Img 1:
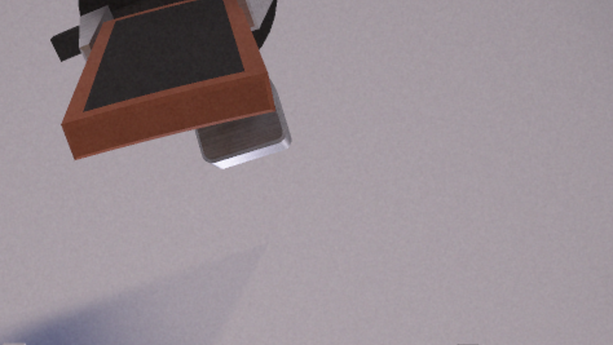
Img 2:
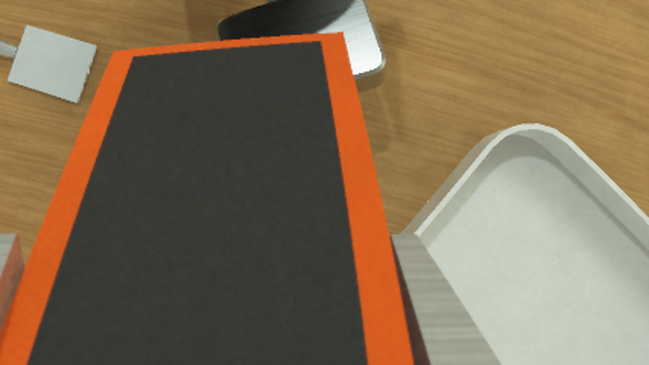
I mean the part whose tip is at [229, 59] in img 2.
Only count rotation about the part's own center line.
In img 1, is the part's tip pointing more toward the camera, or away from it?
Toward
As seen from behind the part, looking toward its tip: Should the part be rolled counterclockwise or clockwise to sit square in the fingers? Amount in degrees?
7° clockwise
